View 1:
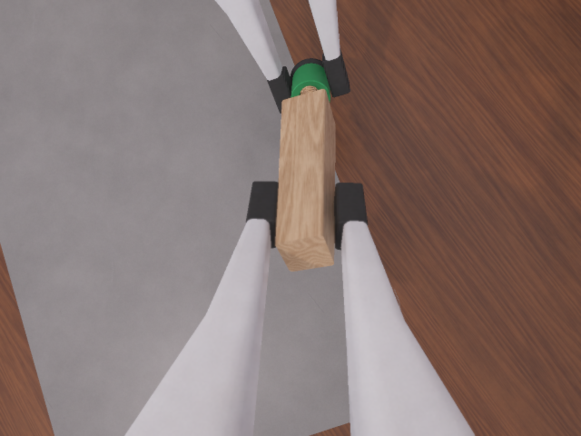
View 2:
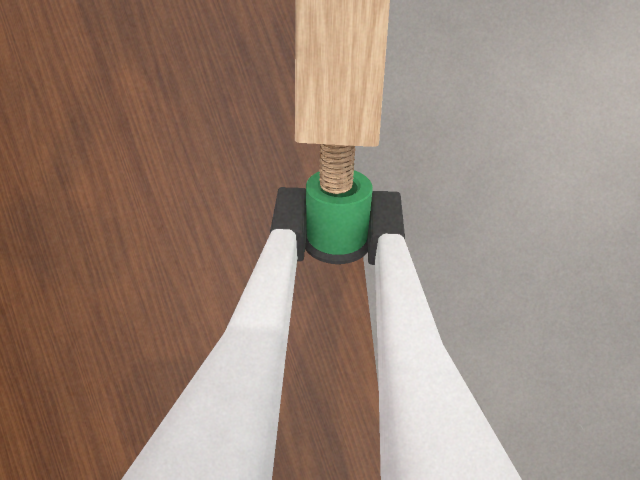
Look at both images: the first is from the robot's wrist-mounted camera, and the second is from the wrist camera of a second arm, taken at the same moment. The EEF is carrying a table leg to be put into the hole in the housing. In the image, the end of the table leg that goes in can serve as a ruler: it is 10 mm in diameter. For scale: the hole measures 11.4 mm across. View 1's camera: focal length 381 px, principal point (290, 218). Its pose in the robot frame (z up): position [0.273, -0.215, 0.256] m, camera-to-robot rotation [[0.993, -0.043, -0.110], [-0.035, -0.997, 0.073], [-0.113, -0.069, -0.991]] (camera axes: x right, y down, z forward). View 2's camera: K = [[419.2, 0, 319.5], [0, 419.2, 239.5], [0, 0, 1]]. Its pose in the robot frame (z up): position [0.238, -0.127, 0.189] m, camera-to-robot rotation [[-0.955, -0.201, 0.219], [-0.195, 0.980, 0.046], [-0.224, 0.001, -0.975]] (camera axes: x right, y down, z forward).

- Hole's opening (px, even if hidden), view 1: (310, 99)
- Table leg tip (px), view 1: (309, 94)
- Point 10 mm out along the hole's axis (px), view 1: (310, 109)
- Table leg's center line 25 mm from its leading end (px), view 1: (309, 121)
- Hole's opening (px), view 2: (339, 184)
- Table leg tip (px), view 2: (336, 184)
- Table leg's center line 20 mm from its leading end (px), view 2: (338, 121)
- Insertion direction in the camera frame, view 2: [-0.01, 0.75, 0.66]
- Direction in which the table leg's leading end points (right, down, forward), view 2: [-0.01, 0.75, 0.66]
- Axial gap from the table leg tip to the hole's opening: 2.7 mm
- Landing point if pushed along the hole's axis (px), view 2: (335, 192)
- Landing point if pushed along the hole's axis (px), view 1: (309, 91)
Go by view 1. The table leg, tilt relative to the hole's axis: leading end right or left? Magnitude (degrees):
0°
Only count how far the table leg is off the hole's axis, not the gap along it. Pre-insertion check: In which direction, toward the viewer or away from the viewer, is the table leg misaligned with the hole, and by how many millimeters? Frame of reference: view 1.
Toward the viewer, 4.1 mm
